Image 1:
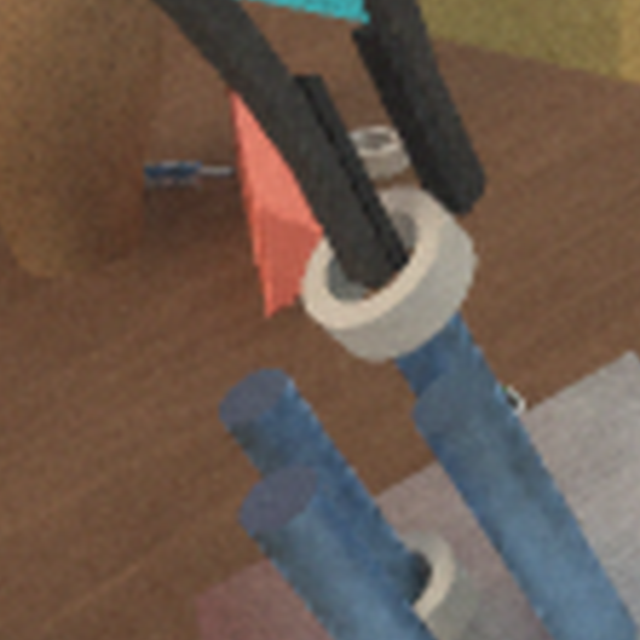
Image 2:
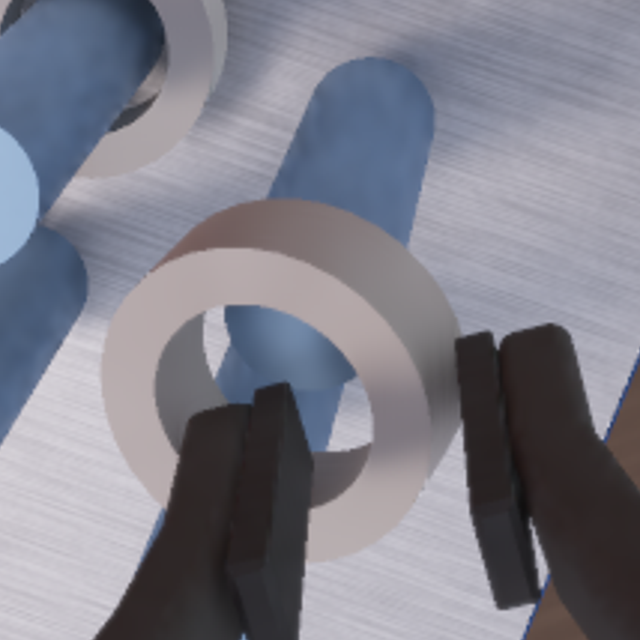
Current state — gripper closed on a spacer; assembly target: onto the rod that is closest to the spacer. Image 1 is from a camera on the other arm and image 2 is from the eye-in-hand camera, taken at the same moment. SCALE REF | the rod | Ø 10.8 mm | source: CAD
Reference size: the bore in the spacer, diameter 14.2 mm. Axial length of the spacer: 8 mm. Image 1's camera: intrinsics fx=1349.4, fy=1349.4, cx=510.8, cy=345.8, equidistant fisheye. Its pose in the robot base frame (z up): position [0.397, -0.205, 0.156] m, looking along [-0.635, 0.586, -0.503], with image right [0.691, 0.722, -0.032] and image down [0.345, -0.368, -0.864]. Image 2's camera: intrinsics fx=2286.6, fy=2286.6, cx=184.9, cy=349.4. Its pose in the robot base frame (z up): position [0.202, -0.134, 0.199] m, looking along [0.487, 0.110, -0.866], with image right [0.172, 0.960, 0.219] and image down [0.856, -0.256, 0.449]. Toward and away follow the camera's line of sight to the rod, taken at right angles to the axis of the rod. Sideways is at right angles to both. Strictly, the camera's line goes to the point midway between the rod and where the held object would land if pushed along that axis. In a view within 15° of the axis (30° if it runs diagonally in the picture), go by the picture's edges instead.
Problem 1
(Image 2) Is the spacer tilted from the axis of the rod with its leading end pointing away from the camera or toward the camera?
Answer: toward
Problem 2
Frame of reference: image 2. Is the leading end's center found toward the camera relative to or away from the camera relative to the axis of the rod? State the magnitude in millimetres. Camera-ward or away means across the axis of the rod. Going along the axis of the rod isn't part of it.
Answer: away, 1 mm
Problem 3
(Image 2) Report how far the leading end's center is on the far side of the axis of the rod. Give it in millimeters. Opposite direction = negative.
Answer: +1
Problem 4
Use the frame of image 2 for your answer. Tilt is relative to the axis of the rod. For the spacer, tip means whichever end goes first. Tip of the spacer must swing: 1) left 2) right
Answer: 1
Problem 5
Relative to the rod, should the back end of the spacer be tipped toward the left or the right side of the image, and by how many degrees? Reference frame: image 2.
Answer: Toward the right side, 11 degrees
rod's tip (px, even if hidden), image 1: (408, 306)
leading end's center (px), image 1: (405, 290)
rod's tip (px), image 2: (306, 312)
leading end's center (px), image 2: (306, 353)
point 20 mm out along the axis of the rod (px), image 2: (266, 431)
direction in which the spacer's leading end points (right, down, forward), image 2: [0.39, -0.44, 0.81]
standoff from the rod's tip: 3 mm
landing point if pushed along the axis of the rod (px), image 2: (312, 336)
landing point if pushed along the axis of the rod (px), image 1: (416, 308)
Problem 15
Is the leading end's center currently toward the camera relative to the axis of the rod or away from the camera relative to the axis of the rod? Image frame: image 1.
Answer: toward
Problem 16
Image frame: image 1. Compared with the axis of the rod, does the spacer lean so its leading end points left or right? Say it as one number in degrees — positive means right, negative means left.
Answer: +11
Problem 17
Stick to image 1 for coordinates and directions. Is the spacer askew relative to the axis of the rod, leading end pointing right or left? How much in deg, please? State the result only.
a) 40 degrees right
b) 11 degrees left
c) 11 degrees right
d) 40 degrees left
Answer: c
